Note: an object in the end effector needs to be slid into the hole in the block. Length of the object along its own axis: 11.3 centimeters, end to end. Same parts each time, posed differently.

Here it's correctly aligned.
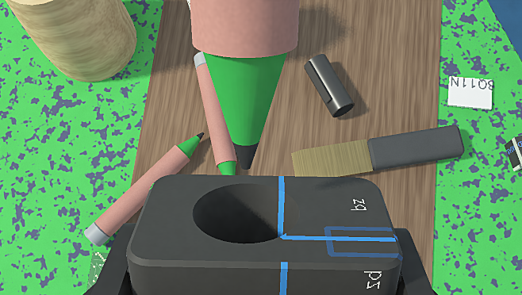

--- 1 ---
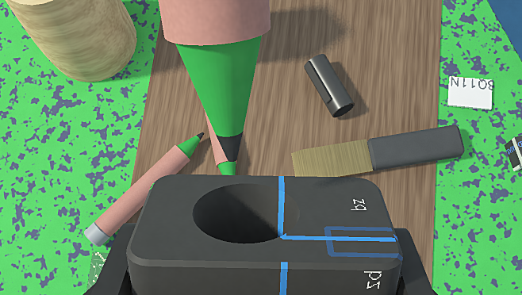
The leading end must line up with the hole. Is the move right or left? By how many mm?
Right, 2.4 mm
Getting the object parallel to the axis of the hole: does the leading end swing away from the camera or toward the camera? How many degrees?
Away, 1°
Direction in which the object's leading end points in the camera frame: [0.07, 0.86, 0.51]

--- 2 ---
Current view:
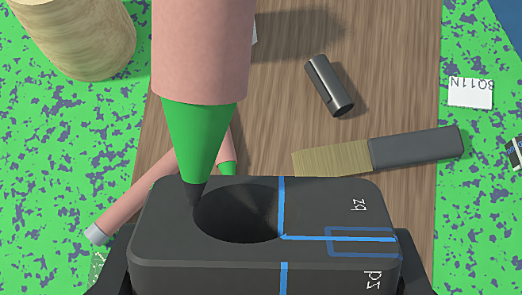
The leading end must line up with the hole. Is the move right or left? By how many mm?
Right, 9.7 mm
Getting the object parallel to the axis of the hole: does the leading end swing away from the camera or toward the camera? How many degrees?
Away, 5°
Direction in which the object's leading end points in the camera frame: [-0.11, 0.89, 0.44]

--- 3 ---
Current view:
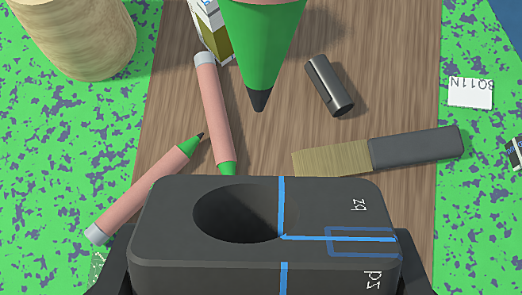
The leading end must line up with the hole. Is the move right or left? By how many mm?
Left, 2.1 mm
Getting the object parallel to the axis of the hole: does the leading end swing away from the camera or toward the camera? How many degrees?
Toward, 16°
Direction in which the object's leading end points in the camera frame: [-0.03, 0.68, 0.73]

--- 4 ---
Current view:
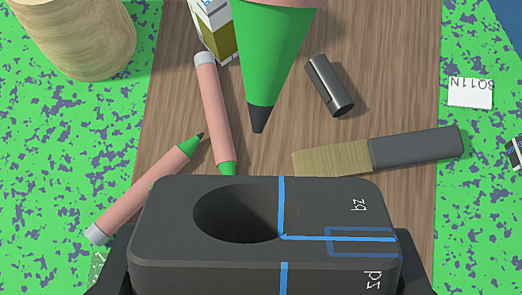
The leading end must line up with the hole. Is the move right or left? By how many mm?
Left, 1.9 mm
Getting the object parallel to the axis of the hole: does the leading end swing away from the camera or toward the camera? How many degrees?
Away, 3°
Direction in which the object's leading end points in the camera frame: [-0.12, 0.87, 0.48]

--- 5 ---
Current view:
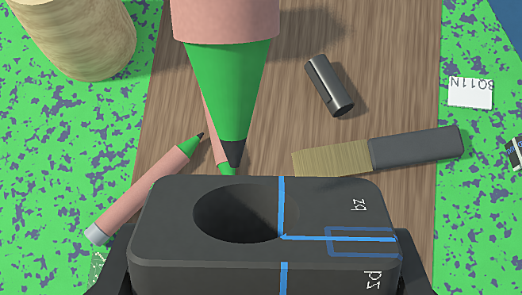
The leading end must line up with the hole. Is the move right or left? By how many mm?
Right, 1.9 mm
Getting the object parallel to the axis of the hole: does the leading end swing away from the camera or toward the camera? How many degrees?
Away, 5°
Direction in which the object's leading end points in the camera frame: [0.03, 0.89, 0.45]

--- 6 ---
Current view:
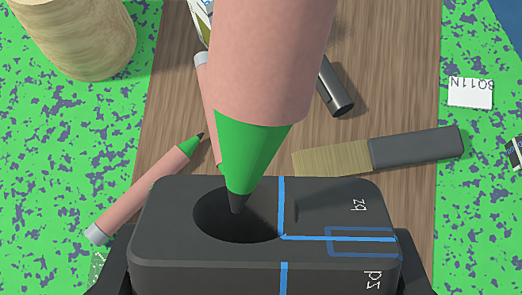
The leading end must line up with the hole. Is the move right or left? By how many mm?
Right, 1.9 mm
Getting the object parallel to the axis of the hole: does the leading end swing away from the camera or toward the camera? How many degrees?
Toward, 5°
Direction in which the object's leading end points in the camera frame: [-0.18, 0.79, 0.59]

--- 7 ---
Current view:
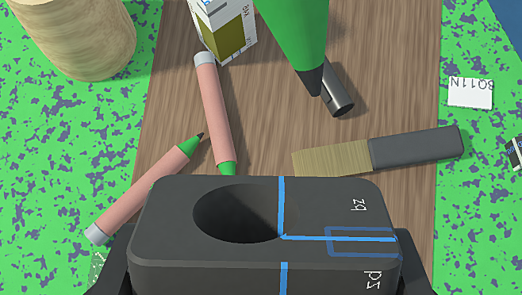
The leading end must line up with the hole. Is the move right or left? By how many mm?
Left, 11.1 mm
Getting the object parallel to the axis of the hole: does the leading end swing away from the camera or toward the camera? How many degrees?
Toward, 9°
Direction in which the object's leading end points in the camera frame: [0.26, 0.74, 0.62]
